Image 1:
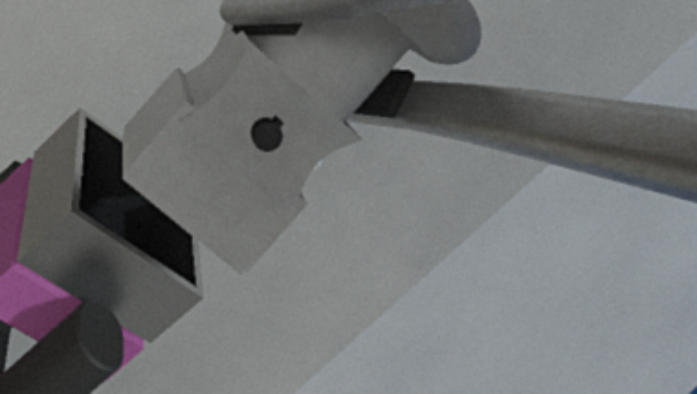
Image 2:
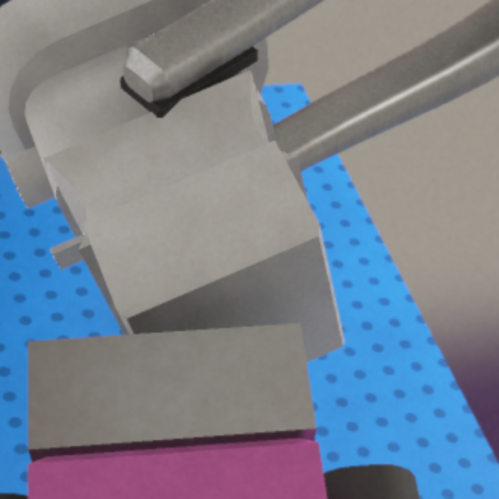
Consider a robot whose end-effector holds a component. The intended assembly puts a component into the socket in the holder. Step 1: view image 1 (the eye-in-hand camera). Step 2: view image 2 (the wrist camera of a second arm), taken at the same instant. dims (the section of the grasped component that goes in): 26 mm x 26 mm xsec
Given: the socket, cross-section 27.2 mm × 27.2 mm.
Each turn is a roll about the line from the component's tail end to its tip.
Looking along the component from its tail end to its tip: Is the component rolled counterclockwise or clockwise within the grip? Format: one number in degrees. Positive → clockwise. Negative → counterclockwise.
12
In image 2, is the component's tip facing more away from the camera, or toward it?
toward
